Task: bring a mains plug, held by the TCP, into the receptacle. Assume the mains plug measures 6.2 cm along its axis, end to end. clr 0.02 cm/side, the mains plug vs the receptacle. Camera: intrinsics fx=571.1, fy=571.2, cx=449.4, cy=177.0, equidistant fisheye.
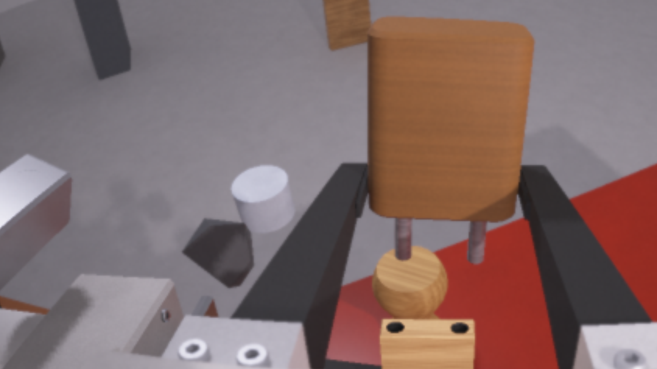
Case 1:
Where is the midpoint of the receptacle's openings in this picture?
(427, 327)
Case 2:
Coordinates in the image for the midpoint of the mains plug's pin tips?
(439, 259)
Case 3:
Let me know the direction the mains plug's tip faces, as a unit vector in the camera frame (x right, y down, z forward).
[-0.05, 0.88, 0.47]
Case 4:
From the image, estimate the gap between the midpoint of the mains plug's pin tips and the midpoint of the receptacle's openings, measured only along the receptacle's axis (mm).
26.6 mm
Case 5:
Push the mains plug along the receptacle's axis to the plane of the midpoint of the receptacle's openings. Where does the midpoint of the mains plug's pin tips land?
(438, 335)
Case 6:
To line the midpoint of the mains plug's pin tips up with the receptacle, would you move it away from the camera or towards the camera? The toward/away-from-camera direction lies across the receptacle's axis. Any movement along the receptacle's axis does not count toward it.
Away
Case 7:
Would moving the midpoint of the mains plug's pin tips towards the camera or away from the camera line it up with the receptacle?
Away
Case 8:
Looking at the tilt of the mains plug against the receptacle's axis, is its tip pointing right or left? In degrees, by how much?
Left, 2 deg
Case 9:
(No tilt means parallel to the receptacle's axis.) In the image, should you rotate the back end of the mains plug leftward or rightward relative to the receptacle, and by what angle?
Leftward, 2°
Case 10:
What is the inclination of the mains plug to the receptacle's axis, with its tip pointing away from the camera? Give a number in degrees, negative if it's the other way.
3
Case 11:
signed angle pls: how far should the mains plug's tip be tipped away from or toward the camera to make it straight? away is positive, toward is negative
-3°
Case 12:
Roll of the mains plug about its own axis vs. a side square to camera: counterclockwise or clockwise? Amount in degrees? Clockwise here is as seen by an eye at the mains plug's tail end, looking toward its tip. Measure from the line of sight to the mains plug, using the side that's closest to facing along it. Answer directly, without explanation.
Counterclockwise, 1 deg
